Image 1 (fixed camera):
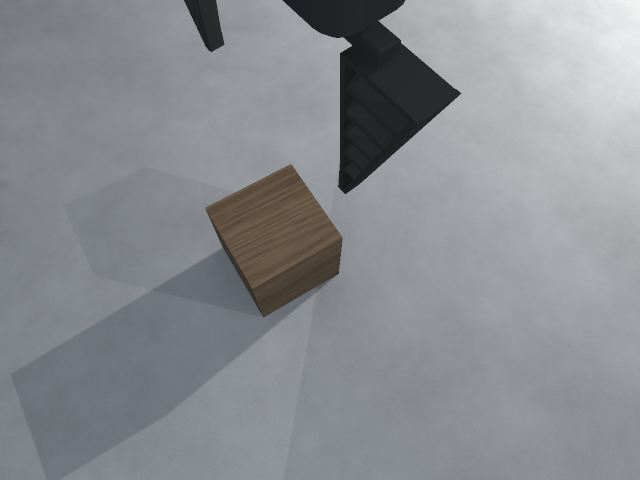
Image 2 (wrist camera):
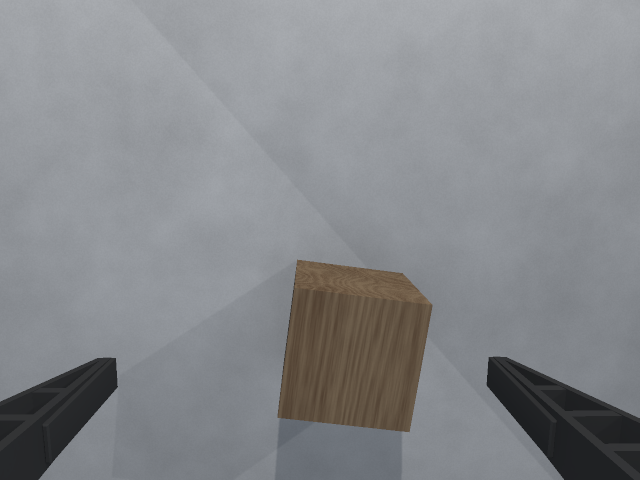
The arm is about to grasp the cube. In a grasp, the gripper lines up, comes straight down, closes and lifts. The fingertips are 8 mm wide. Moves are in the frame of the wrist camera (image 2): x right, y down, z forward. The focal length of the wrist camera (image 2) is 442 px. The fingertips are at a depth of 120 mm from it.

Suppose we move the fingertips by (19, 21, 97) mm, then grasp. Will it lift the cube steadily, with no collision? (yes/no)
yes

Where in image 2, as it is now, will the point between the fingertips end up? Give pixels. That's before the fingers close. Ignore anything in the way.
(349, 356)

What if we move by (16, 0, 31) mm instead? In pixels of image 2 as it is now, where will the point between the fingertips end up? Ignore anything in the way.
(354, 344)

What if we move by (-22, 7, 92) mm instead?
(265, 328)

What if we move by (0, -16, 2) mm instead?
(305, 309)

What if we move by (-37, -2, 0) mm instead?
(169, 363)
